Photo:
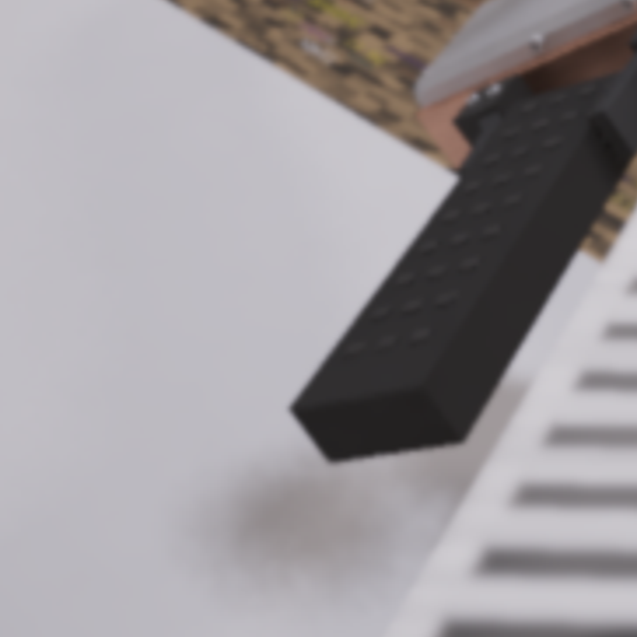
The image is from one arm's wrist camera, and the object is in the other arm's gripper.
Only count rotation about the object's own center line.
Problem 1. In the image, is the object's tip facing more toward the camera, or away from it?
Toward
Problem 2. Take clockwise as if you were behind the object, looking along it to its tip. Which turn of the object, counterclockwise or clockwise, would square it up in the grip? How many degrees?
Clockwise, 6°
